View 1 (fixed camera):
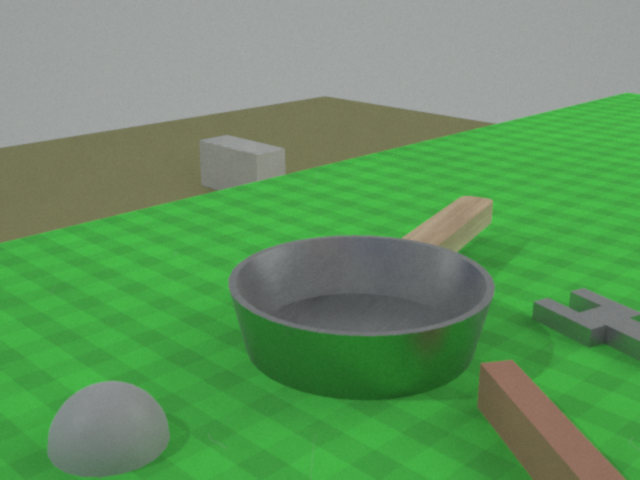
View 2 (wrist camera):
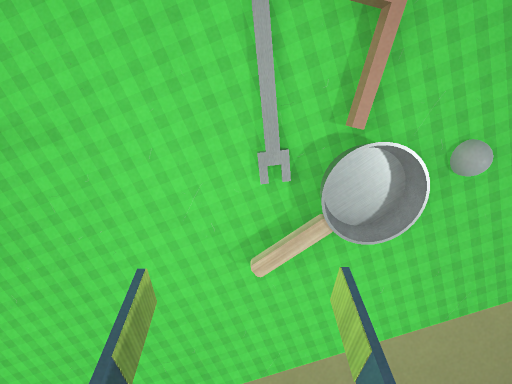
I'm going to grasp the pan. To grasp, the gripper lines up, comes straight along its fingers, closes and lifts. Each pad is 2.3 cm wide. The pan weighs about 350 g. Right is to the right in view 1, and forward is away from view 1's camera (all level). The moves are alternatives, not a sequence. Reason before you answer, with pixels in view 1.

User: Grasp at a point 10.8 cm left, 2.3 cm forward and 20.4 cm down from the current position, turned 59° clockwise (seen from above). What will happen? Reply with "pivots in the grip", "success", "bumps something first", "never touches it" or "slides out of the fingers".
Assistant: Open fingertips: (366, 256) and (494, 287)
Their height above the table: 1.5 cm
Way in: clear.
The fingers overlap it by 1.8 cm from their tips.
Width at the pads: 2.2 cm
Once gripped, the pads press on it head-on.
Weight: about 350 g
Center of mass: (369, 312)
The pads can hold that.
Answer: success

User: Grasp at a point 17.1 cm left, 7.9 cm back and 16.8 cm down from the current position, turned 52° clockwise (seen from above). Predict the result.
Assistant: Open fingertips: (231, 263) and (398, 297)
Their height above the table: 5.1 cm
Way in: clear.
Between the pads: nothing. They close 1.5 cm short of it.
Answer: The fingers miss it, and close on air.

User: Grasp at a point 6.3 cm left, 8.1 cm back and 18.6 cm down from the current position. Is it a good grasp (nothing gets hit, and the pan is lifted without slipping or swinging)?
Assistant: Open fingertips: (487, 339) and (639, 308)
Their height above the table: 3.2 cm
Way in: clear.
Between the pads: nothing. They close 0.5 cm to the side of it.
Answer: No

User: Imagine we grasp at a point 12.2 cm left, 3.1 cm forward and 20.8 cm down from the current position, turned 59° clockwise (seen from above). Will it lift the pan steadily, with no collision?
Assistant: Open fingertips: (340, 258) and (463, 288)
Their height above the table: 1.0 cm
Way in: clear.
The fingers overlap it by 2.3 cm from their tips.
Width at the pads: 2.5 cm
Once gripped, the pads press on it head-on.
Weight: about 350 g
Center of mass: (369, 312)
The pads can hold that.
Answer: Yes.

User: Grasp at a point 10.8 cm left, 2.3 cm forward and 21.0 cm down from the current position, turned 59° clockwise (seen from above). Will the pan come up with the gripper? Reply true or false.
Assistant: Open fingertips: (365, 266) and (492, 297)
Their height above the table: 0.9 cm
Way in: clear.
The fingers overlap it by 2.5 cm from their tips.
Width at the pads: 2.2 cm
Once gripped, the pads press on it head-on.
Weight: about 350 g
Center of mass: (369, 312)
The pads can hold that.
Answer: true
